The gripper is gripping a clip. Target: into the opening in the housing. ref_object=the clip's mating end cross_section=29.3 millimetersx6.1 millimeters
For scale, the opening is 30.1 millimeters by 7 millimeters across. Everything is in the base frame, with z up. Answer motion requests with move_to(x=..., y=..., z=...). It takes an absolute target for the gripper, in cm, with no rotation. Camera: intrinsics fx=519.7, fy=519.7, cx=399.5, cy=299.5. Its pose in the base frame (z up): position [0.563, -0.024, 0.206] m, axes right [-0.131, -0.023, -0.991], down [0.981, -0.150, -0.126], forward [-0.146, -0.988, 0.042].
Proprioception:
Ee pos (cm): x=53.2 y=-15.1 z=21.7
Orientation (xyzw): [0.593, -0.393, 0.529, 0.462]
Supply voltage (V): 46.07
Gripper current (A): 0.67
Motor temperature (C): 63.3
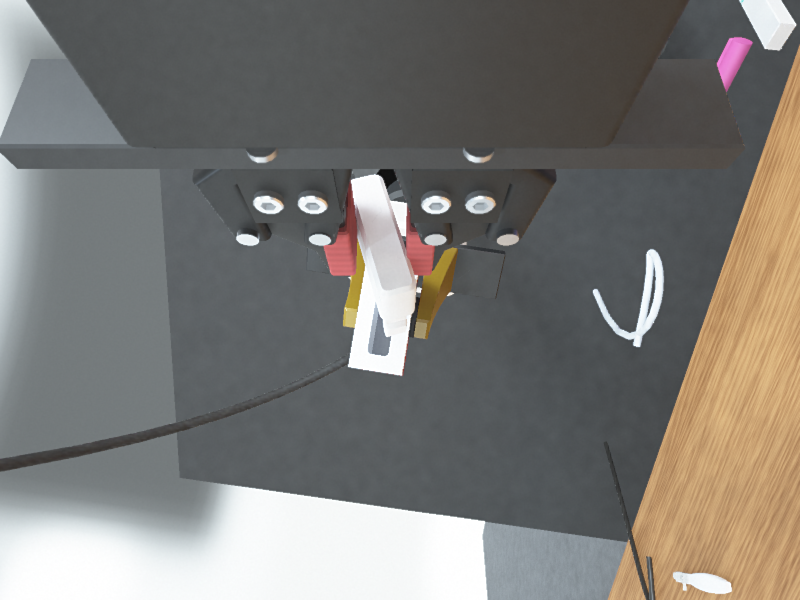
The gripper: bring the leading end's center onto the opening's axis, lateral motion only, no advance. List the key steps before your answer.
Now at x=53.2 y=-15.1 z=21.7
Move by x=0.3 y=0.0 z=0.0
x: 53.2 + 0.3 = 53.5
y: -15.1 + 0.0 = -15.1
z: 21.7 + 0.0 = 21.7
Answer: move_to(x=53.5, y=-15.1, z=21.7)
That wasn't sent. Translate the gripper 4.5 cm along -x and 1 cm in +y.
move_to(x=48.7, y=-14.1, z=21.7)
